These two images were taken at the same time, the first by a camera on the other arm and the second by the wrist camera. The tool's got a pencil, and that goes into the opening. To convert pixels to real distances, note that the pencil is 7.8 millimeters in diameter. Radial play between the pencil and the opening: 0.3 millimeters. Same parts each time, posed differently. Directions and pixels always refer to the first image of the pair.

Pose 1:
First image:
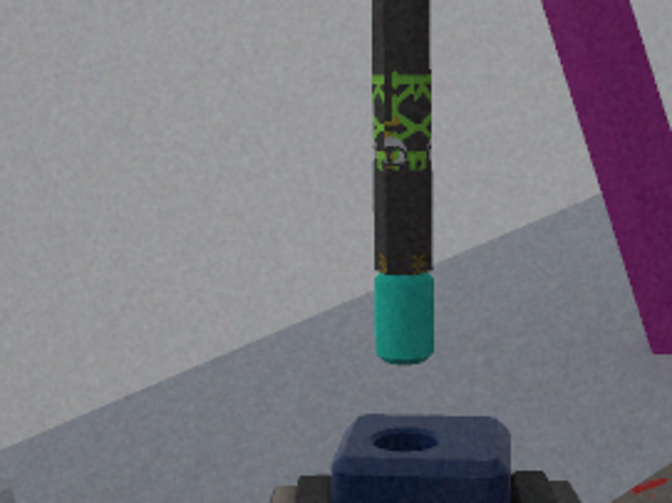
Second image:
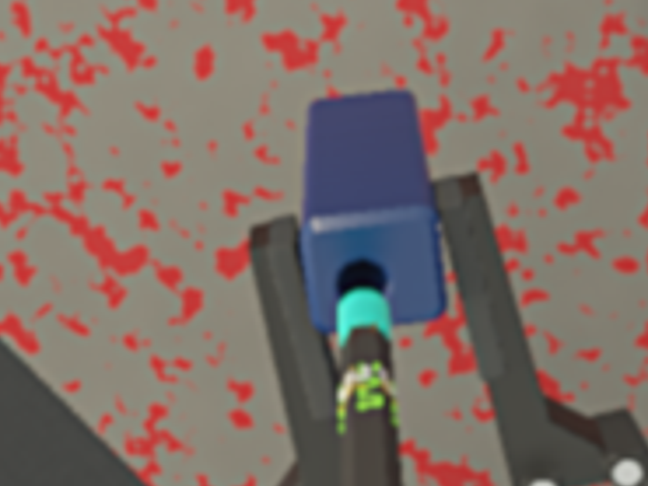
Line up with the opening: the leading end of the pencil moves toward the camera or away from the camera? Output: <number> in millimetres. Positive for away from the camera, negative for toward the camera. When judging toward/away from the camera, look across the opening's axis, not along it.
0.0

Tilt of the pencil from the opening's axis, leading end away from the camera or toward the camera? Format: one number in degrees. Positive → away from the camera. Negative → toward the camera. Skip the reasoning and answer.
0

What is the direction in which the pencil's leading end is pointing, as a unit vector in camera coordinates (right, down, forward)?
[0.01, 1.00, -0.02]

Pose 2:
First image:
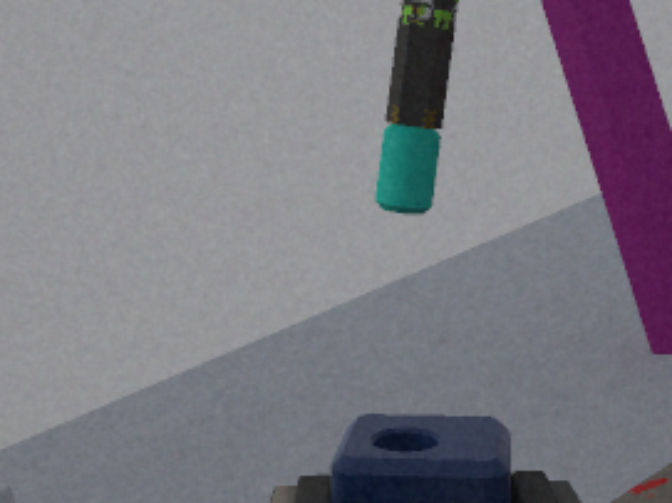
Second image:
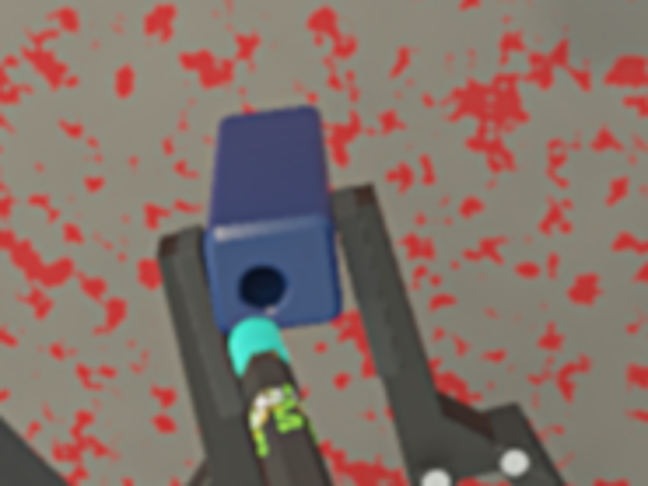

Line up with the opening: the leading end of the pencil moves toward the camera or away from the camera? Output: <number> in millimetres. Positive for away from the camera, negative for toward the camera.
-4.2

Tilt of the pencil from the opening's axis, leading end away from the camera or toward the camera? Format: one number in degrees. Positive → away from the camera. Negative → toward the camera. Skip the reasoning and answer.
0

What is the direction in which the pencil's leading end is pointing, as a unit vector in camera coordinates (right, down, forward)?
[-0.13, 0.99, -0.02]

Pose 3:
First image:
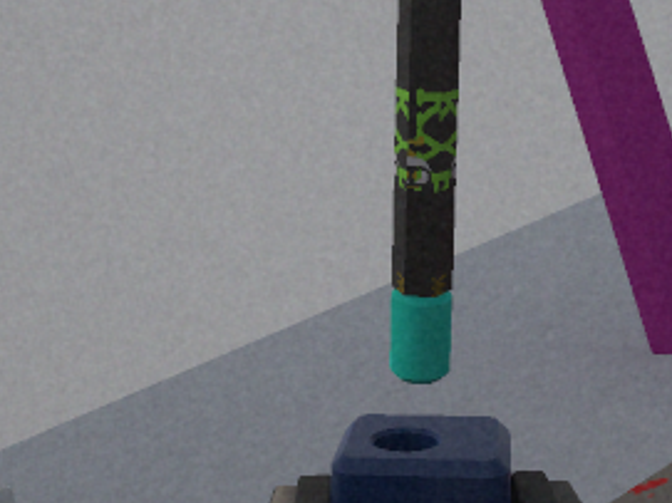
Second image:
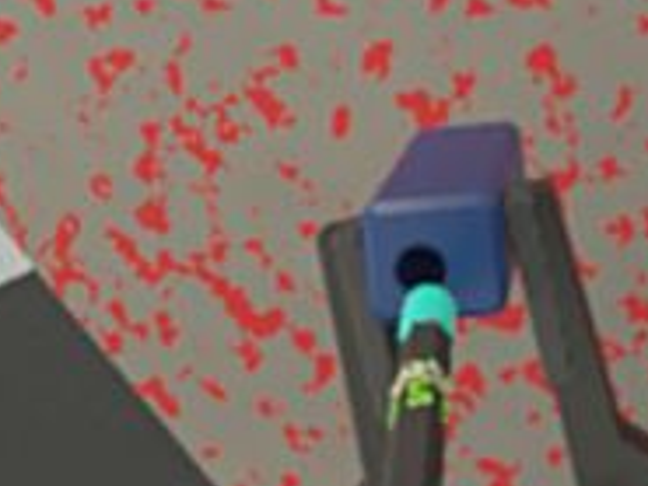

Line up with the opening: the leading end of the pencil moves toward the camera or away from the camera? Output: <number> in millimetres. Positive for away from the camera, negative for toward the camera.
3.4

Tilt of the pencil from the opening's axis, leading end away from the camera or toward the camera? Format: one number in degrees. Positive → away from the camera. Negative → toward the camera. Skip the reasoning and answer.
9

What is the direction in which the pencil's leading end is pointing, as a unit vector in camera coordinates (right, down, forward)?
[-0.02, 0.99, 0.13]

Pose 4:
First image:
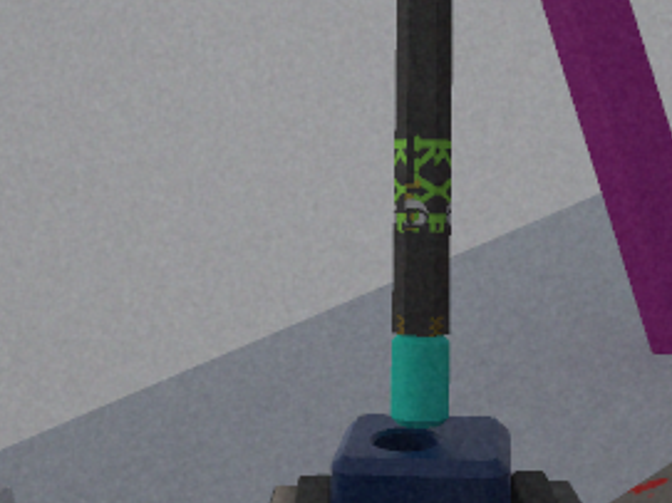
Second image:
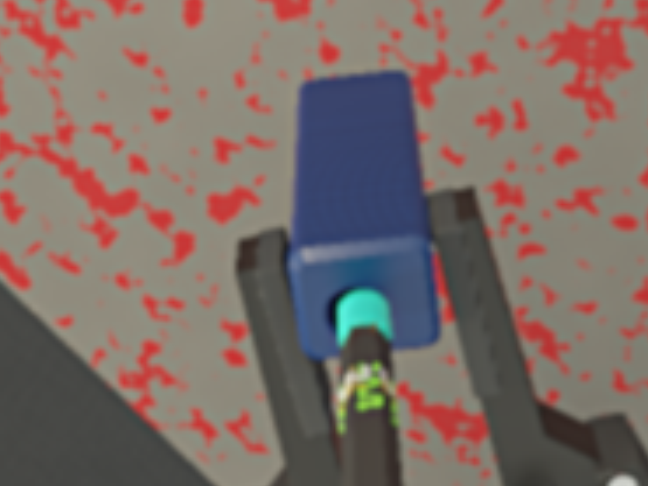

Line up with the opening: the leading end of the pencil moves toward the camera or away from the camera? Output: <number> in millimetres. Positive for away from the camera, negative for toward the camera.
-1.1

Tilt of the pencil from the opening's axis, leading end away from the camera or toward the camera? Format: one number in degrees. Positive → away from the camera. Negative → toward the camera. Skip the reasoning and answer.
-7

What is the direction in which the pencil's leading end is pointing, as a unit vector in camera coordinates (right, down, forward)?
[-0.02, 0.99, -0.14]

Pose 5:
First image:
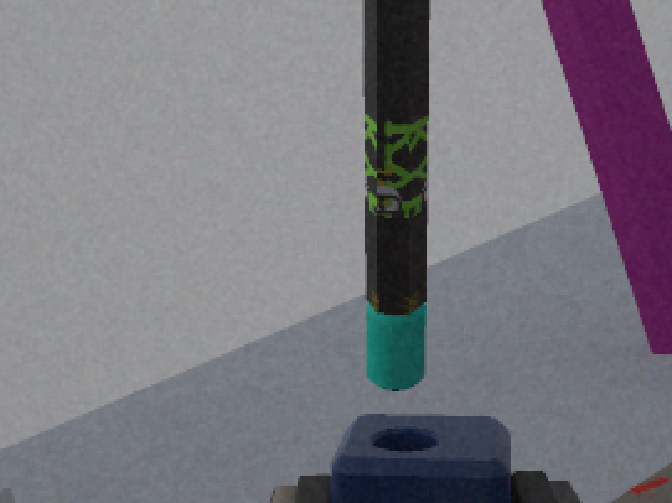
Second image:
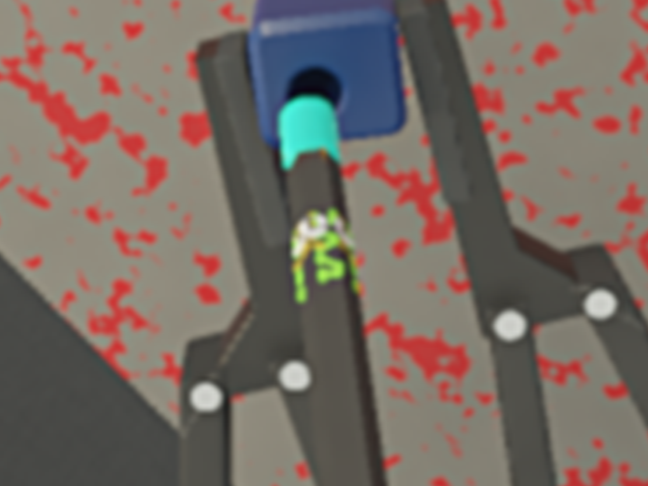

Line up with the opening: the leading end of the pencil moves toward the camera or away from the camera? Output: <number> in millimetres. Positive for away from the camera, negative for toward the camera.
0.5

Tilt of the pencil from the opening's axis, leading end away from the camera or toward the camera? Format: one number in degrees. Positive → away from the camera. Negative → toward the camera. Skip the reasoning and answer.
20

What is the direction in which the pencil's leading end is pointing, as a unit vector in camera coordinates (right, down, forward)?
[0.00, 0.95, 0.32]

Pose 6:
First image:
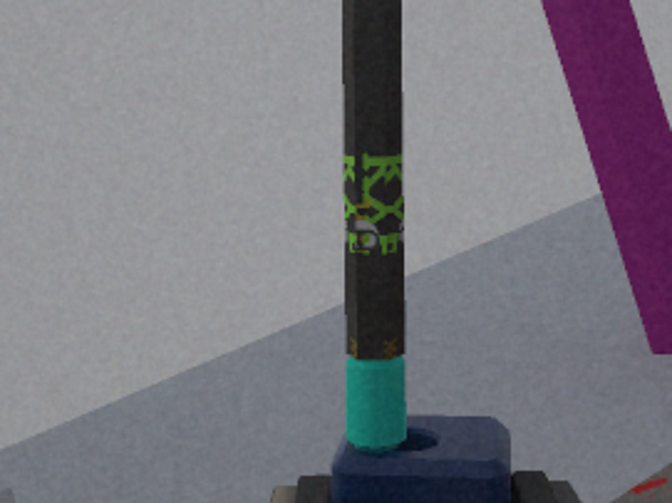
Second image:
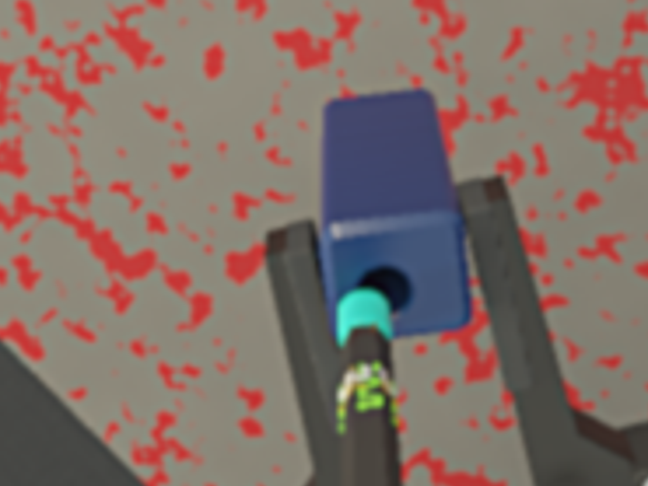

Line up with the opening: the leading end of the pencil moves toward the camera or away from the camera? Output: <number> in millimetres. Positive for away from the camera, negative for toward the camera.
2.3

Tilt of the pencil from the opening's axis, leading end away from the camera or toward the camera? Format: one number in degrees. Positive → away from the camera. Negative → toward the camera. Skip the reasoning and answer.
0

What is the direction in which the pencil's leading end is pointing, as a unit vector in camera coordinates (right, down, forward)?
[0.01, 1.00, -0.02]
